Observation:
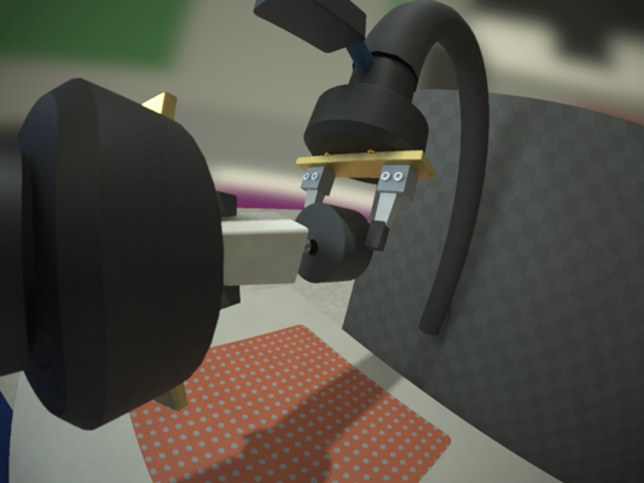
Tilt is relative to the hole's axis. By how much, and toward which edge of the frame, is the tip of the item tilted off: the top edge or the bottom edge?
4.0° toward the top edge

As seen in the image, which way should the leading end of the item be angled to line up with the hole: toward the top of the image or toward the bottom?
bottom

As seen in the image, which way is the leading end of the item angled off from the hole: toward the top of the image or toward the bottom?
top

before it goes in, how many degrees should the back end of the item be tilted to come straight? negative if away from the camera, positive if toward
-4.0°

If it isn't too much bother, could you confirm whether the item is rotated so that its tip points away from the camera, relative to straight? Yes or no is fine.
Yes

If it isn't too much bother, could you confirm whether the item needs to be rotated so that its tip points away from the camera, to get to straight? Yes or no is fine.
No
